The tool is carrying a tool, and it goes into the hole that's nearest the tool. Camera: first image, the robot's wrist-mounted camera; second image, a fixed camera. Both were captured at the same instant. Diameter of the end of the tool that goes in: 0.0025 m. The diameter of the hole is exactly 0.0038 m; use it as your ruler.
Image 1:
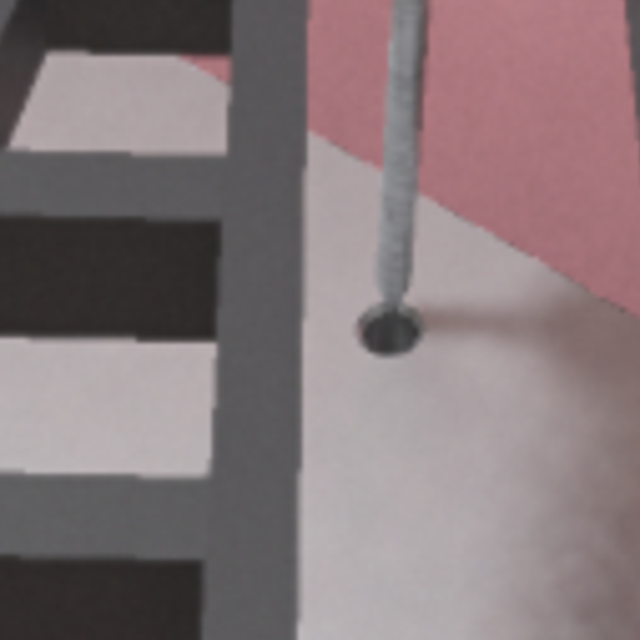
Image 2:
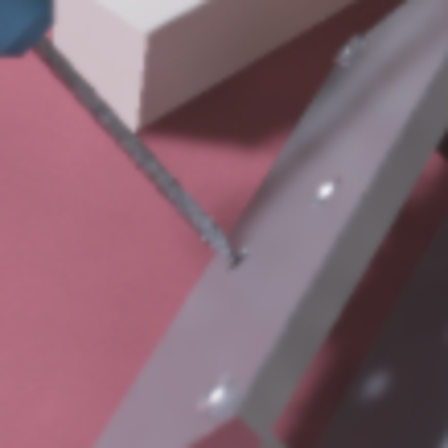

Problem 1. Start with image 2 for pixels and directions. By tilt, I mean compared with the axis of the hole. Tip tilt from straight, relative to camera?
5.7° toward the camera.
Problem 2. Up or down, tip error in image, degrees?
Down 3.8°
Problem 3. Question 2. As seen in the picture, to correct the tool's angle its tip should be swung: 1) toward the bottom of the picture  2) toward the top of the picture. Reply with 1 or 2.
2
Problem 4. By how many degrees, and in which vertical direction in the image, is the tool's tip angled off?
3.8° down
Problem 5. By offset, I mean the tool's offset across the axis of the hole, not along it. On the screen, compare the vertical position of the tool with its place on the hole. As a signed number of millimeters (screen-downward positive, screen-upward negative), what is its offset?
+0.9 mm
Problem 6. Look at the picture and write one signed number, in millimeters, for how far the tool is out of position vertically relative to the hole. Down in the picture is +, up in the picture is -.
+0.9 mm
